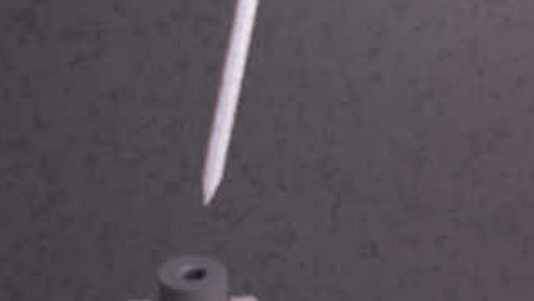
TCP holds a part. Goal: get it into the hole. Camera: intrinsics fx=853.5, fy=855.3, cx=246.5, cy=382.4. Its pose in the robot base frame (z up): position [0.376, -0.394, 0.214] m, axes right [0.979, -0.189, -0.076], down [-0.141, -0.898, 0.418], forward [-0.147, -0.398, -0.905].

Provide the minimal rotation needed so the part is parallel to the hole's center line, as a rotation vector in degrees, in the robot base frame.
[4, -3, 10]

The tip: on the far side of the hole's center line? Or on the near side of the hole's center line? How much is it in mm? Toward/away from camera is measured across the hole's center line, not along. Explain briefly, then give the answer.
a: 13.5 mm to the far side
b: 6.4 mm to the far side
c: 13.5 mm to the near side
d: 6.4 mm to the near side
Tip at [205, 204], hole at [192, 272]
Gap along the axis ≈ 4.2 mm
Pushed straight in, it lands at [205, 228]
Its miss has a component of 43.8 px to the far side
Scale that way ≈ 3.24 px/mm
Offset = 43.8 / 3.24 = 13.5 mm
Answer: a

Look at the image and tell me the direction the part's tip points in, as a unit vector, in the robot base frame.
[-0.40, -0.90, -0.14]

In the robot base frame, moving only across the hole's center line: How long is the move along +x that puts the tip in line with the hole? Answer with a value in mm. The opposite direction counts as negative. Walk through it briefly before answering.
Move right ≈ -2.0 mm, along [0.97, -0.20, -0.13]
Move to the far side ≈ -13.5 mm, along [-0.08, 0.24, -0.97]
x: -2.0 × 0.97 + -13.5 × -0.08 = -0.9 mm
Answer: -0.9

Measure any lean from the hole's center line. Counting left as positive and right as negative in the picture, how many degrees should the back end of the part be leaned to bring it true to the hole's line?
11°

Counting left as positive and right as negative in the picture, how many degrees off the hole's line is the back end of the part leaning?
-11°
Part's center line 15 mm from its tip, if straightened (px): [204, 108]
